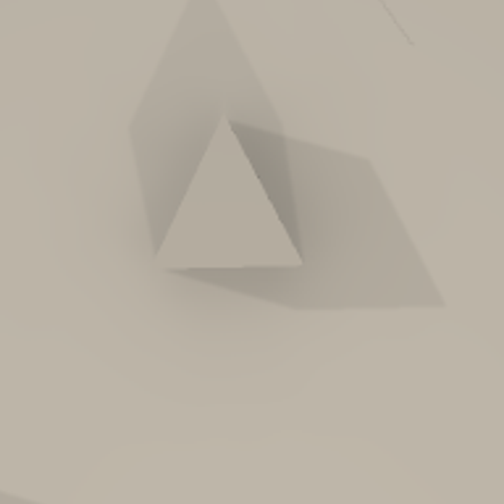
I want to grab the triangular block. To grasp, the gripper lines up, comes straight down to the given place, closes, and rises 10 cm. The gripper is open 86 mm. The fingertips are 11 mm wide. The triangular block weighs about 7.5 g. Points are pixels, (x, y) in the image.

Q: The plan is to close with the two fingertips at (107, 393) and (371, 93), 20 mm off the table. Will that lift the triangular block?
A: No.
